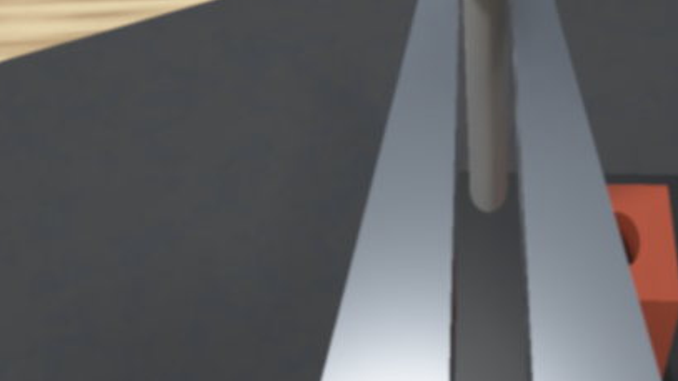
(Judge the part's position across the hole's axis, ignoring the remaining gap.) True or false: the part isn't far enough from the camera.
False

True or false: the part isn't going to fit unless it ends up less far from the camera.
True

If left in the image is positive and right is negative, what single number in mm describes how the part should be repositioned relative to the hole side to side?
-22.0 mm

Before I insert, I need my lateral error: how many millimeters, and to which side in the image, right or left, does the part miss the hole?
22.0 mm, left

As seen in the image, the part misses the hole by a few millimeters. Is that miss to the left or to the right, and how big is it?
To the left, 22.0 mm

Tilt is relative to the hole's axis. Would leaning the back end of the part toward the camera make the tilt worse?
No

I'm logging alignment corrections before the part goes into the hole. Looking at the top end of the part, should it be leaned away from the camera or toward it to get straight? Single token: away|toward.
toward
